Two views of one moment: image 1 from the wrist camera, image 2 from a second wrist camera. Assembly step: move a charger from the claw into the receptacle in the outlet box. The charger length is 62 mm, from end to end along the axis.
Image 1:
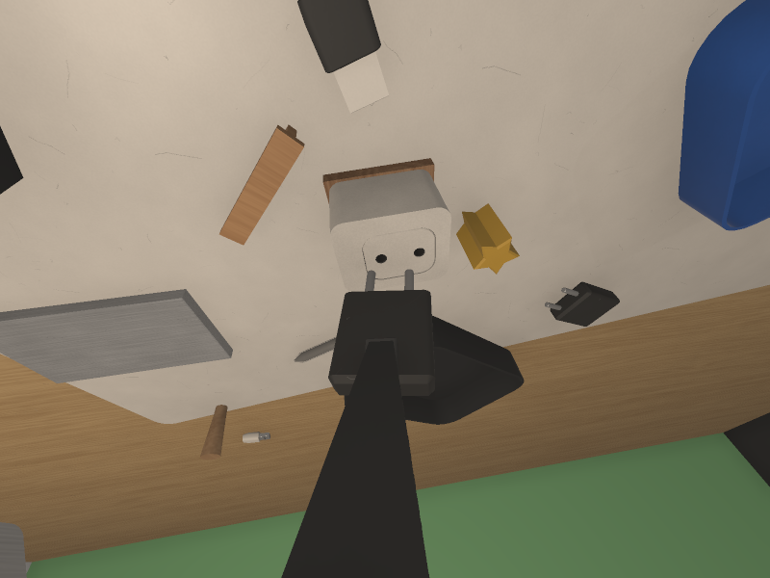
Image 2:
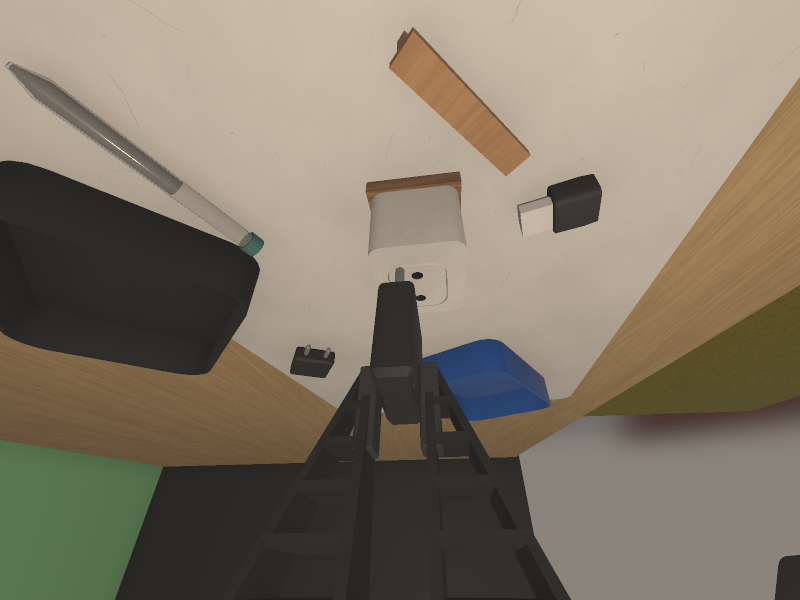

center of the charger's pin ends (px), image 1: (390, 272)
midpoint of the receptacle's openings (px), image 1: (400, 255)
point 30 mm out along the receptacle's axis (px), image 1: (412, 300)
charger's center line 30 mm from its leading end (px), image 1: (386, 319)
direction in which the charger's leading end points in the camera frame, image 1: [0.04, -0.75, 0.66]
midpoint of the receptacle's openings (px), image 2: (419, 287)
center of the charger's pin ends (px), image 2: (402, 285)
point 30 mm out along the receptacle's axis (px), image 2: (421, 340)
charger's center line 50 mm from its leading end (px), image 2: (400, 373)
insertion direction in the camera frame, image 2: [-0.02, -0.84, 0.54]
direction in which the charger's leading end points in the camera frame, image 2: [0.01, -0.72, 0.70]
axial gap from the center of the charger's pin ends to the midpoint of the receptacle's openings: 2.4 mm
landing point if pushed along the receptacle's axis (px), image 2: (402, 281)
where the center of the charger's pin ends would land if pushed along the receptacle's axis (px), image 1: (389, 269)
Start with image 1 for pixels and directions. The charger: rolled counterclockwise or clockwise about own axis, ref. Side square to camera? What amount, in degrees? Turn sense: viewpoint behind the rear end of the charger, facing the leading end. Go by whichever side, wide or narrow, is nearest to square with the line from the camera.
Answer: counterclockwise, 8°
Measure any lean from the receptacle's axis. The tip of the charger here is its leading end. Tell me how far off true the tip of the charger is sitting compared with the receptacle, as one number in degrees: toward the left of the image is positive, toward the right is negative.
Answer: -11°
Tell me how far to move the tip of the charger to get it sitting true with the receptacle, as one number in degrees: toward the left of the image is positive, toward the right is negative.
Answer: 11°
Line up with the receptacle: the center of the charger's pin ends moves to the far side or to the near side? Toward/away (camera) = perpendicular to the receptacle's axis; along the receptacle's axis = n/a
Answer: near side
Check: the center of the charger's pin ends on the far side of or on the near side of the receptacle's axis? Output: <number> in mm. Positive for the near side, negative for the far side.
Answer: -6.9
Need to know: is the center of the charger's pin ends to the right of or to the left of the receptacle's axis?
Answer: left
